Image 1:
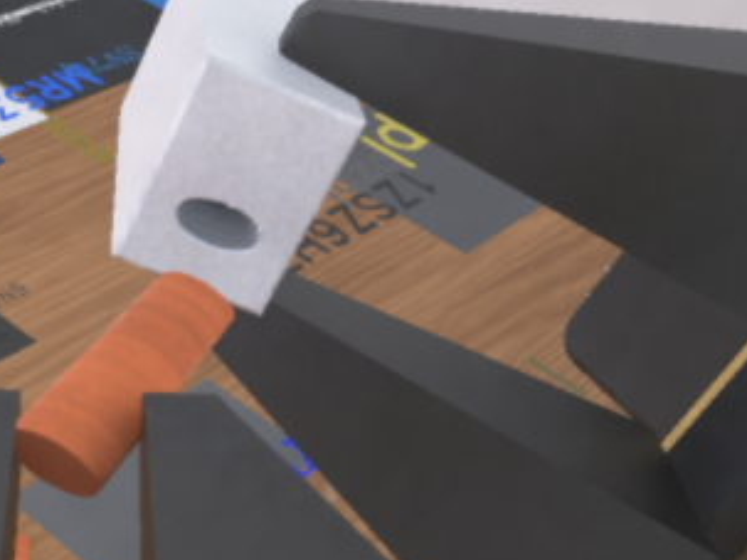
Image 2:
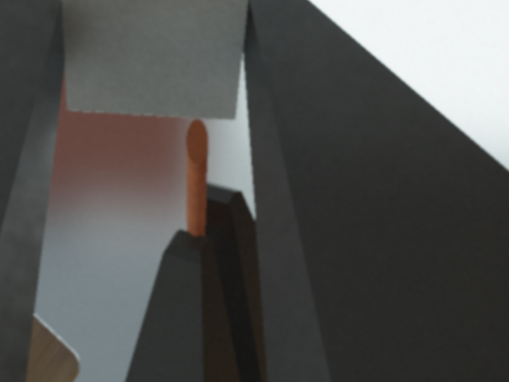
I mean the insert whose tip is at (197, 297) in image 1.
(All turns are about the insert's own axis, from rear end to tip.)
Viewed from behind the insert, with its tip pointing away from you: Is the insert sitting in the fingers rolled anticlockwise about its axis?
no
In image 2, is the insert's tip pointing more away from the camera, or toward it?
toward
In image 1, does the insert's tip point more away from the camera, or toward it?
away
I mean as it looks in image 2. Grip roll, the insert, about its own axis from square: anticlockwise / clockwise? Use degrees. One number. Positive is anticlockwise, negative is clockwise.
24
